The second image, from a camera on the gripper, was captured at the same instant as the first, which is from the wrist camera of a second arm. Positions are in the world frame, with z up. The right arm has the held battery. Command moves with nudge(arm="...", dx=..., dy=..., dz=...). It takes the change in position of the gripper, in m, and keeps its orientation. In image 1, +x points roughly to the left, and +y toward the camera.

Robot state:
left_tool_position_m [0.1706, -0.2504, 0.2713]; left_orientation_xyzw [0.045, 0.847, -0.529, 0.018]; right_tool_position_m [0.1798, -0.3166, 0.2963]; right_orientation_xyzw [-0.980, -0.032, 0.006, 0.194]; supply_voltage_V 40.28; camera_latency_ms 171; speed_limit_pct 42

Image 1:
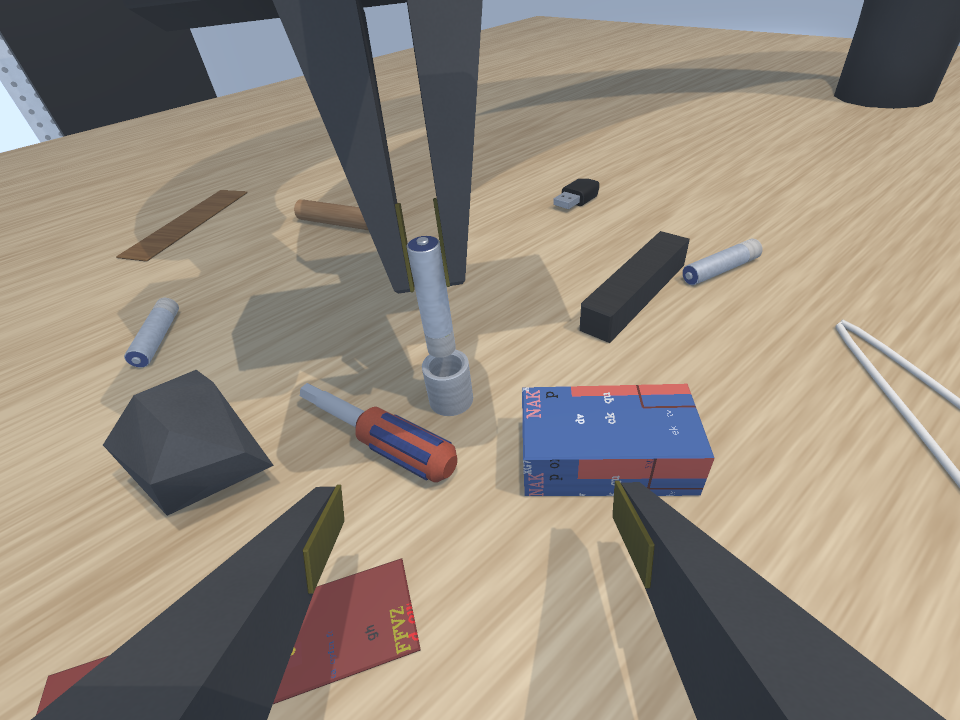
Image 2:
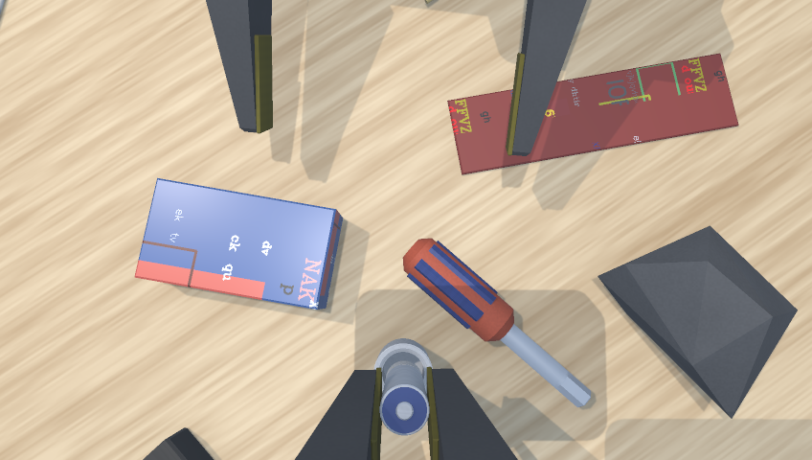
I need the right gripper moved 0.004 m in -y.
nudge(arm="right", dx=0.0000, dy=-0.0040, dz=0.0000)

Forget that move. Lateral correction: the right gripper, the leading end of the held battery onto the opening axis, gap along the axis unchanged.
nudge(arm="right", dx=-0.0003, dy=0.0005, dz=0.0000)

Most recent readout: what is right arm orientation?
[-0.980, -0.032, 0.006, 0.194]
